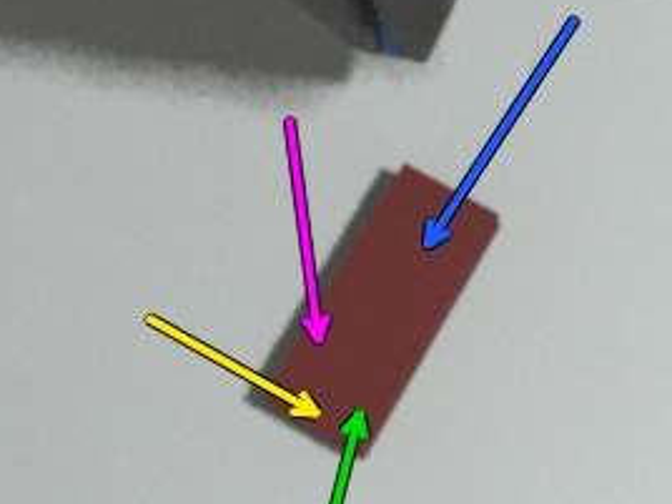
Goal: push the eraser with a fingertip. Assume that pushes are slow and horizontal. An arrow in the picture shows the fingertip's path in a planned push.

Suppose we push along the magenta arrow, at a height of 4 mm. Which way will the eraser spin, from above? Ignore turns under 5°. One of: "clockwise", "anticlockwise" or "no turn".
anticlockwise

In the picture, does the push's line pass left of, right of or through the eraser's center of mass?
Left of it

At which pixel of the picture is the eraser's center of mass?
(384, 310)

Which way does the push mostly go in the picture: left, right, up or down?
down
